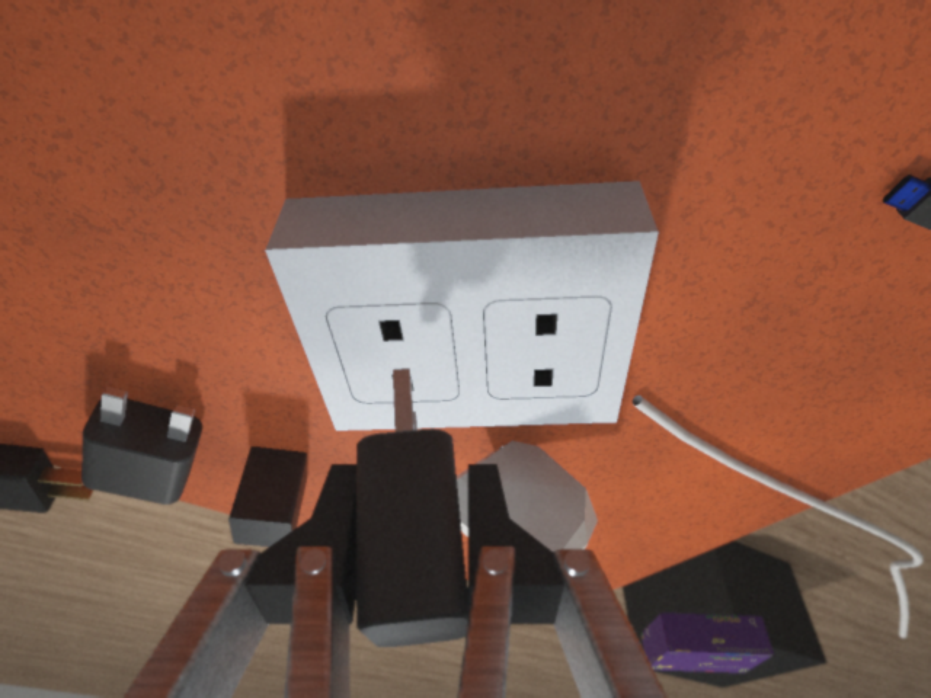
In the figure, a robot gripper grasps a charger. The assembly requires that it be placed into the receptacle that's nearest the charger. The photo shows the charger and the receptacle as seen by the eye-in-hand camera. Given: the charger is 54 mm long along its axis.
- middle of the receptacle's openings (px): (397, 358)
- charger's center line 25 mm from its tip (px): (410, 492)
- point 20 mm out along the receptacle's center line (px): (390, 415)
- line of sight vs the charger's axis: 61.6 deg
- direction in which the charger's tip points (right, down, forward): [-0.10, -0.84, 0.54]
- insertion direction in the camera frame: [0.01, -0.73, 0.68]
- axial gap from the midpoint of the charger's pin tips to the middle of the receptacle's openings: 19.3 mm
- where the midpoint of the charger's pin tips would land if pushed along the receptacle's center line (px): (411, 340)
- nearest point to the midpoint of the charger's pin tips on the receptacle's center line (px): (390, 413)
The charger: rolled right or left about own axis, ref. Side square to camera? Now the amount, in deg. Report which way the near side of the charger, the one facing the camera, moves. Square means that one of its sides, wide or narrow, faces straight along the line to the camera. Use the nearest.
3.1 deg left
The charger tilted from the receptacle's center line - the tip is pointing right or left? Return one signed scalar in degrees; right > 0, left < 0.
-7.7
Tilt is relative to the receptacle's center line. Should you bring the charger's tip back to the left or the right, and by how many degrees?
The right, 7.7°
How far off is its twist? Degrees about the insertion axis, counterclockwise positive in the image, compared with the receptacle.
-3.6
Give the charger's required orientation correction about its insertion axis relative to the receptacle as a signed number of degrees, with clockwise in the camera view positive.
-3.6°
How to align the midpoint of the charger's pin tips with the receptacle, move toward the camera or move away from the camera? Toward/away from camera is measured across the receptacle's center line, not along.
away
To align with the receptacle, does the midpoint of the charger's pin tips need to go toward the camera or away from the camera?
away
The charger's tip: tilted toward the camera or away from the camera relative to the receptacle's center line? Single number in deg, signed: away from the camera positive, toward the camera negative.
-9.1
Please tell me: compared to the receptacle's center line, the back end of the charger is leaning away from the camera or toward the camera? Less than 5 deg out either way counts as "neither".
away
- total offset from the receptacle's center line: 8.5 mm
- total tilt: 11.9 deg
